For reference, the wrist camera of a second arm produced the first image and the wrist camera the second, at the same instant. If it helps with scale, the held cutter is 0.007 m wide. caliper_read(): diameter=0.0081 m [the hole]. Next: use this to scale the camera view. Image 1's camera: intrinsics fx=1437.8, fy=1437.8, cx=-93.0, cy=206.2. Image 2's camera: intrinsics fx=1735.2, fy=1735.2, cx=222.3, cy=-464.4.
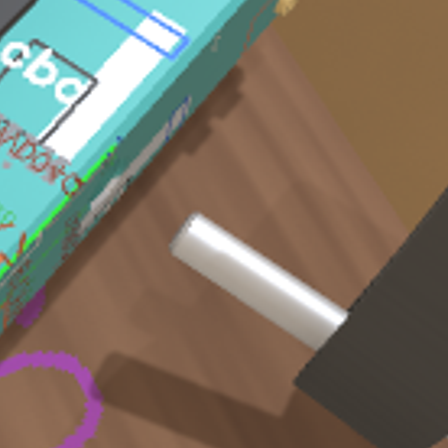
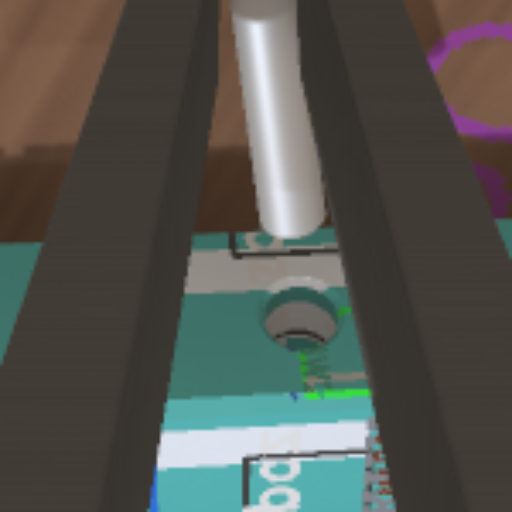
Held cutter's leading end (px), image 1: (180, 230)
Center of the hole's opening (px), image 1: (107, 182)
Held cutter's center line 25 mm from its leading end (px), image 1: (327, 329)
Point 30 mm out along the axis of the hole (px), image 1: (282, 302)
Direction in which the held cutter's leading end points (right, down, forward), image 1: [-0.82, -0.56, 0.09]
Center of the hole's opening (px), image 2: (300, 312)
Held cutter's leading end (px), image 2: (293, 222)
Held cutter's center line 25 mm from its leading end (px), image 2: (266, 13)
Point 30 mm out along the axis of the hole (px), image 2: (308, 106)
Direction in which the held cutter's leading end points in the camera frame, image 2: [0.12, 0.96, 0.25]
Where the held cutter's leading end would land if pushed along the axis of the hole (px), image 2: (290, 302)
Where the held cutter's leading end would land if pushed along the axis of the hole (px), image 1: (110, 182)
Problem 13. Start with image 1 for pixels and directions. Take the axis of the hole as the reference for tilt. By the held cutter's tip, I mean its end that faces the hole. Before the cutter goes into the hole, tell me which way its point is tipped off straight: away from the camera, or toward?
Toward
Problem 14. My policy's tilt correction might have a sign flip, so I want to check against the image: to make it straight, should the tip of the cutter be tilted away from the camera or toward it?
The tip should be tilted away from the camera.
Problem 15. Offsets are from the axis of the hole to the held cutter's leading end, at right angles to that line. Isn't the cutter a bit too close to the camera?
No
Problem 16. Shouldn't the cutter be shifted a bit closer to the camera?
Yes
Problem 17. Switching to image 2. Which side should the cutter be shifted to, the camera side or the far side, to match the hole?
The camera side, 1 mm.
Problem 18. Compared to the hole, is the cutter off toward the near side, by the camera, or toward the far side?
Toward the far side, 1 mm.
